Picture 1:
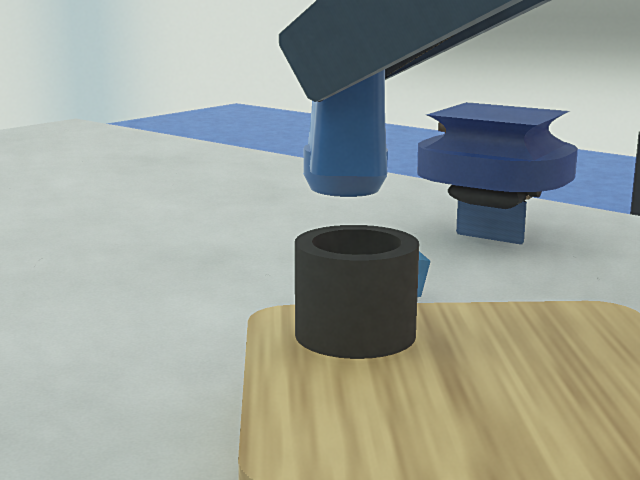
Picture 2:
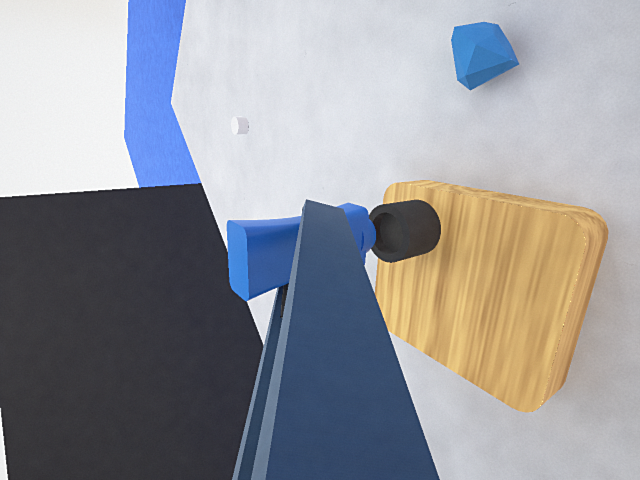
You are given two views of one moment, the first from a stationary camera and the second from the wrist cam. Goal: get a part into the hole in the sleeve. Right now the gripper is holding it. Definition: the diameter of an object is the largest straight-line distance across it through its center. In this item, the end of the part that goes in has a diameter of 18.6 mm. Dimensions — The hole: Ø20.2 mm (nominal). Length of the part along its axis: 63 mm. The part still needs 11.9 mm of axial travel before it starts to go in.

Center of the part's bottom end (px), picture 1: [344, 188]
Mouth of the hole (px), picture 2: [386, 233]
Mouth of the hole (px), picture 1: [356, 241]
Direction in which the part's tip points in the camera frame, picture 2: [0.80, -0.17, 0.58]
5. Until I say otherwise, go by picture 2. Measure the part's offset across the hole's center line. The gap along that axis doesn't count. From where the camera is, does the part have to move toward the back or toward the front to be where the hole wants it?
front
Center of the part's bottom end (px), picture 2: [364, 233]
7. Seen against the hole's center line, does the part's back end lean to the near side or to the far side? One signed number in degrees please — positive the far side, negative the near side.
-1
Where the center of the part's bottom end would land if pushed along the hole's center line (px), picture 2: [382, 229]
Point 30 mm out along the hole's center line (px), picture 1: [358, 108]
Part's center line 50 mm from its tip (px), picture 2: [268, 253]
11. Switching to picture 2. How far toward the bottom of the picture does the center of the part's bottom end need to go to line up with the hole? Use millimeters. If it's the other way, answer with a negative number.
2
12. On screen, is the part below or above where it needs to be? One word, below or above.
above
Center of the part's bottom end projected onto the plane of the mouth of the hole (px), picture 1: [344, 239]
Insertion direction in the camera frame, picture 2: [0.81, -0.16, 0.56]
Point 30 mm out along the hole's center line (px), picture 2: [337, 244]
